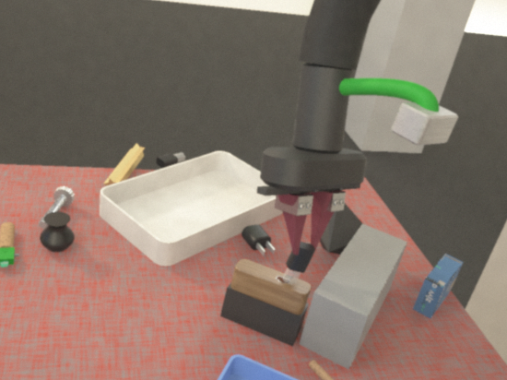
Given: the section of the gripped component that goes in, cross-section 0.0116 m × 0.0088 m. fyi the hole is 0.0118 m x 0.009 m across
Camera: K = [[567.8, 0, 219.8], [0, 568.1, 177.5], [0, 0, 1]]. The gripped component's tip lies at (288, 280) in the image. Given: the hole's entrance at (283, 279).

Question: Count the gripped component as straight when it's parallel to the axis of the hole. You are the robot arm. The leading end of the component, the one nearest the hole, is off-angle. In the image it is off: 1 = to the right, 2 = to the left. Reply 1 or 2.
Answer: 2
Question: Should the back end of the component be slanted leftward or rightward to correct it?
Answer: It should be slanted leftward.
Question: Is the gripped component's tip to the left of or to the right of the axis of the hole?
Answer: Right
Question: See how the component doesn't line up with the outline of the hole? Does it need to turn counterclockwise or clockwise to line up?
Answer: clockwise
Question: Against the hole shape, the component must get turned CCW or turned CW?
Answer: CW
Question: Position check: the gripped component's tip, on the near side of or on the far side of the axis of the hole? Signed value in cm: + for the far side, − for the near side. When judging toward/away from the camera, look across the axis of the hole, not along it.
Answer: -0.10
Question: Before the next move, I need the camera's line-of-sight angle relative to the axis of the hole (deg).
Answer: 60.9 degrees
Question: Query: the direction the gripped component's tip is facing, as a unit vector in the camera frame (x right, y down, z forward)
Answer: [-0.33, 0.86, 0.39]
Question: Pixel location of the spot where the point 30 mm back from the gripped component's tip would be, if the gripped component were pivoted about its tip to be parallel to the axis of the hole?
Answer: (296, 252)
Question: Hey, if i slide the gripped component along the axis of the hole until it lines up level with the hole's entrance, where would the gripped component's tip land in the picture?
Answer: (288, 281)
